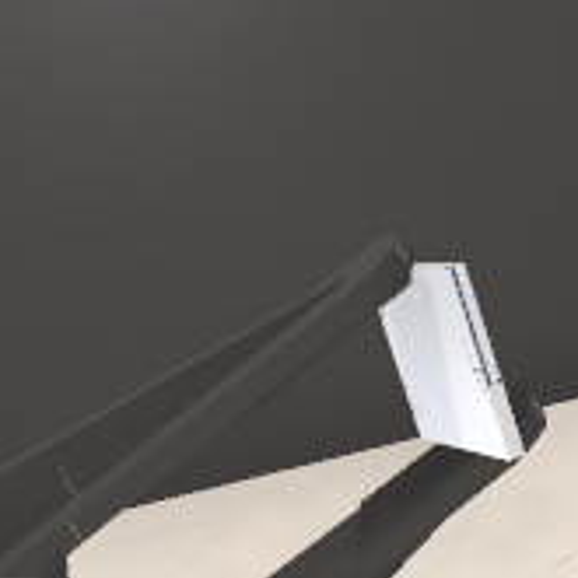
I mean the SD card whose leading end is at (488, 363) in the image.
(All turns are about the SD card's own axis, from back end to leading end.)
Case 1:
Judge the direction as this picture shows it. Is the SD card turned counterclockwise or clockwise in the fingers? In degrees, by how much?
Clockwise, 23°

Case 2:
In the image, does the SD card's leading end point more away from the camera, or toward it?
Toward

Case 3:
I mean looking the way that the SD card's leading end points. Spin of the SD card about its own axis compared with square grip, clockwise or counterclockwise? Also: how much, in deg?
Counterclockwise, 23°
